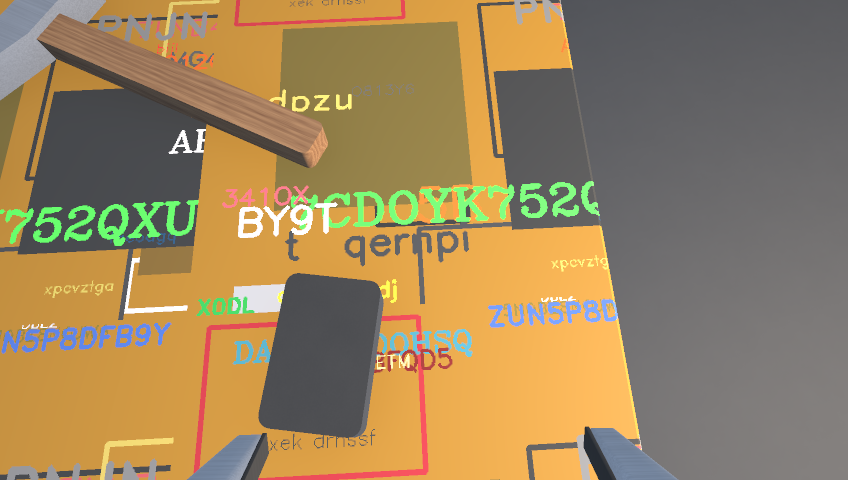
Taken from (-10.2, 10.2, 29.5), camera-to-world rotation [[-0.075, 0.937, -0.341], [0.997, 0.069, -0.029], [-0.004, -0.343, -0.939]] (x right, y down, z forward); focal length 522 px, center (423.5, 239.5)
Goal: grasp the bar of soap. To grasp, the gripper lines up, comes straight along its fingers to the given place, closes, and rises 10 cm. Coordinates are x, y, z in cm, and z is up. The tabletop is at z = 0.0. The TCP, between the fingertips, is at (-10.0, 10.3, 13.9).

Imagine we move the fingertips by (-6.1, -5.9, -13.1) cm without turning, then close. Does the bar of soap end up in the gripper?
Yes.

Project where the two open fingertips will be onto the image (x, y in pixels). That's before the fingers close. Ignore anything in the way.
(248, 312) and (406, 309)
